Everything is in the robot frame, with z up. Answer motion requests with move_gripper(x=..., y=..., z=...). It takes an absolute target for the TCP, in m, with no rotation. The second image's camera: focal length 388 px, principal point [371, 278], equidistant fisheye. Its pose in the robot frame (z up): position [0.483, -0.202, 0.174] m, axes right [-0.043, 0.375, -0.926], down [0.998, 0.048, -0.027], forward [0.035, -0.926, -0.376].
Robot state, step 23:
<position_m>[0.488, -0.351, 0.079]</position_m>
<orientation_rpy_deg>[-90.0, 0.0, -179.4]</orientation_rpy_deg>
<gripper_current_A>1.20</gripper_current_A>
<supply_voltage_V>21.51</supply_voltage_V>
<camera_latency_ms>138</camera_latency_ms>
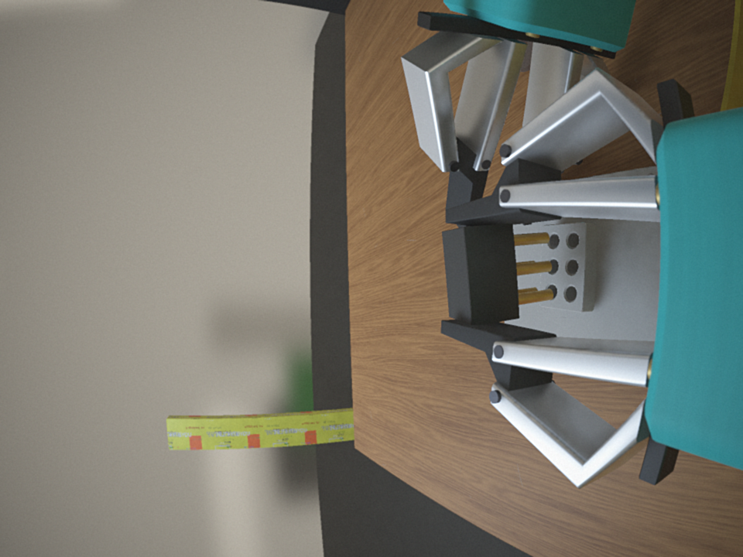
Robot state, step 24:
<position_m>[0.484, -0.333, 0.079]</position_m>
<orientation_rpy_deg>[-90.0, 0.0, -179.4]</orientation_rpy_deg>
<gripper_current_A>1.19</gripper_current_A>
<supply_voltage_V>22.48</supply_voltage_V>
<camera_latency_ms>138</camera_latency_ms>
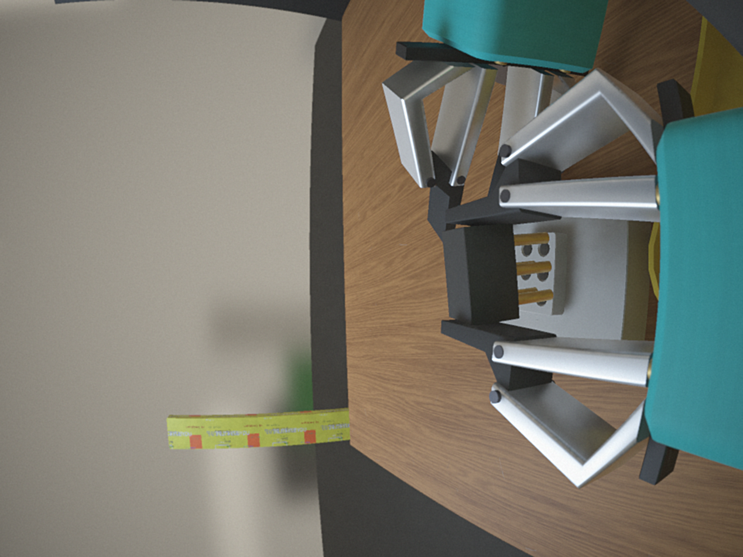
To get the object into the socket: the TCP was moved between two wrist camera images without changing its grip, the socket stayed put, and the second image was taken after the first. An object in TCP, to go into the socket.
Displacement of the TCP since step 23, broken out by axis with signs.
[-0.004, 0.018, 0.000]
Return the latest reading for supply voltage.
22.48 V
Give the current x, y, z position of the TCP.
[0.484, -0.333, 0.079]
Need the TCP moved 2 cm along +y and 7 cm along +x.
move_gripper(x=0.554, y=-0.313, z=0.079)
